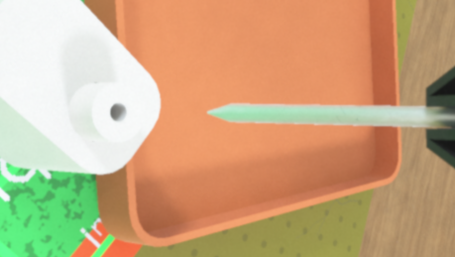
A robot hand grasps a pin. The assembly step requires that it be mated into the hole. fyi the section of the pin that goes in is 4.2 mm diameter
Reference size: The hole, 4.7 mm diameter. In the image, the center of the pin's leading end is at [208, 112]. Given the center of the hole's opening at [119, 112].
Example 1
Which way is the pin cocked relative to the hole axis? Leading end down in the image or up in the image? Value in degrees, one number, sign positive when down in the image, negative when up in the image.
-1

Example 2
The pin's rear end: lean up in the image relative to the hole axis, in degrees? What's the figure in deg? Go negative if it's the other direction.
-1

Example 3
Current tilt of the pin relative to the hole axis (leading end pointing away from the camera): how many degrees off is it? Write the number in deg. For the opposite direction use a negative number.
-12

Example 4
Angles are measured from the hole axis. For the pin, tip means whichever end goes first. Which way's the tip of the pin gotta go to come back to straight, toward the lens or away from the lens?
Away

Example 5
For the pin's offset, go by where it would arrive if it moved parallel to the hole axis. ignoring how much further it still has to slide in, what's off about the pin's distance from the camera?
it's too far

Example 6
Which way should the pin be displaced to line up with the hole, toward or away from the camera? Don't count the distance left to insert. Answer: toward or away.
toward

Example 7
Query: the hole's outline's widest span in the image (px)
19 px

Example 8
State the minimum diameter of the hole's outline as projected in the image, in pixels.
17 px

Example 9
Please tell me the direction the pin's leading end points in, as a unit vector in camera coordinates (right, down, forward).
[-0.93, -0.02, 0.36]

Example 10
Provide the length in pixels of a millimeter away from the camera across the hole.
3.6

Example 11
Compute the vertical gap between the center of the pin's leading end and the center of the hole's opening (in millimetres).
27 mm

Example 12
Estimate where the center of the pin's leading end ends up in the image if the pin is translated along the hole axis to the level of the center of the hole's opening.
[133, 112]
